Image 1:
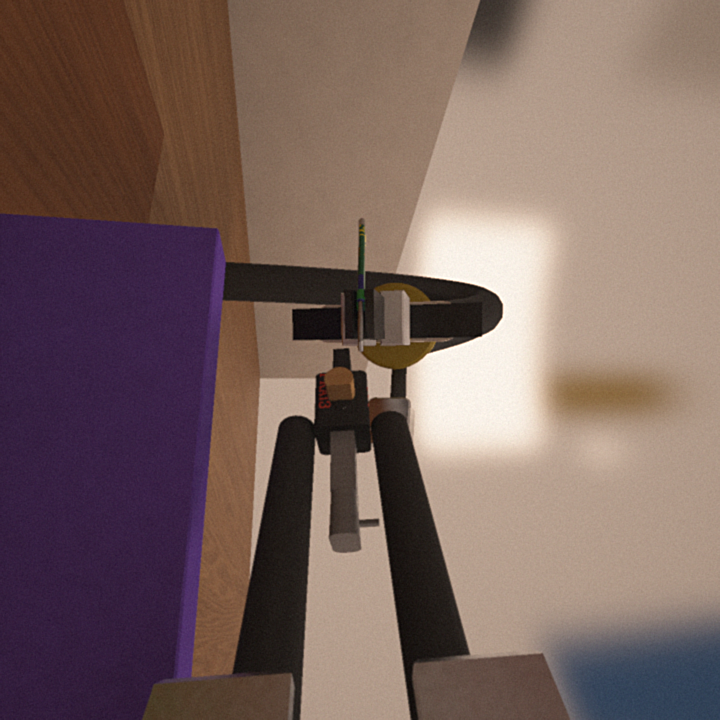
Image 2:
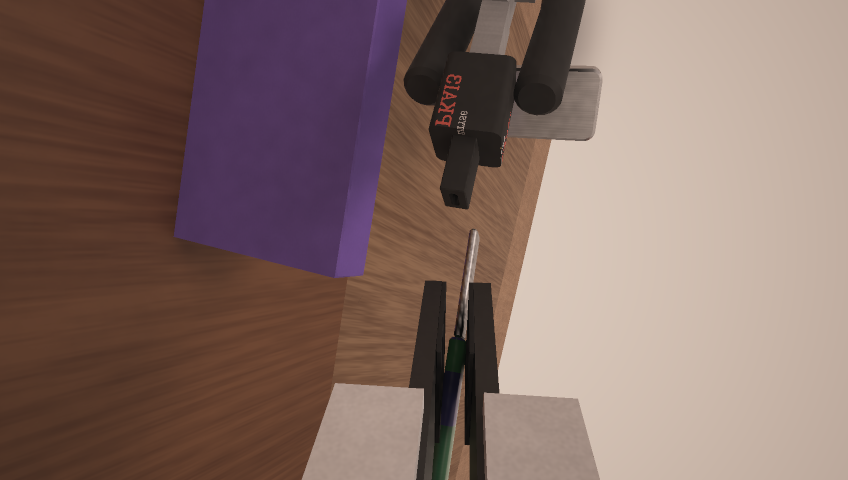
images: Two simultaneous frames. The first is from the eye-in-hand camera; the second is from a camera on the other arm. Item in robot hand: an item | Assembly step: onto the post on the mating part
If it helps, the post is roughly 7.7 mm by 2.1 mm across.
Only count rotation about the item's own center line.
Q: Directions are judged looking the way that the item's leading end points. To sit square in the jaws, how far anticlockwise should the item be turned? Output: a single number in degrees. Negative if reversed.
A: -4

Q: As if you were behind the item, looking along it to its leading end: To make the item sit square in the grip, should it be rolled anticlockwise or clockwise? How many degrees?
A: clockwise, 4°

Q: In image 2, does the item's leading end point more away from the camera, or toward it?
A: toward
